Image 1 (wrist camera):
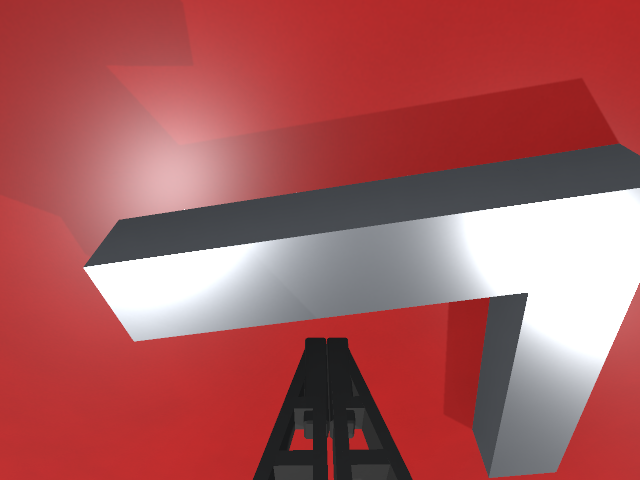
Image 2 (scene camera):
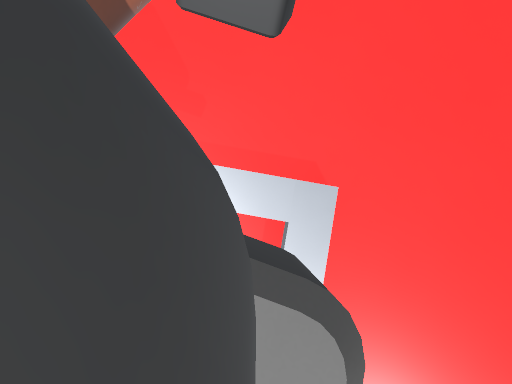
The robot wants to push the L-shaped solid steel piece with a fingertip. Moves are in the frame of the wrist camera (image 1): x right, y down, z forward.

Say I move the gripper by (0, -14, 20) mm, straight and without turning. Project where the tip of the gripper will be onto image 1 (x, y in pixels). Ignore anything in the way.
(324, 288)

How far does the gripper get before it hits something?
About 14 mm

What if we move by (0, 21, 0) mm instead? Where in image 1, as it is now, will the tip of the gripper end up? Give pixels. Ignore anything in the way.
(326, 415)

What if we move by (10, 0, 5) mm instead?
(357, 341)

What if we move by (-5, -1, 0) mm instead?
(309, 341)
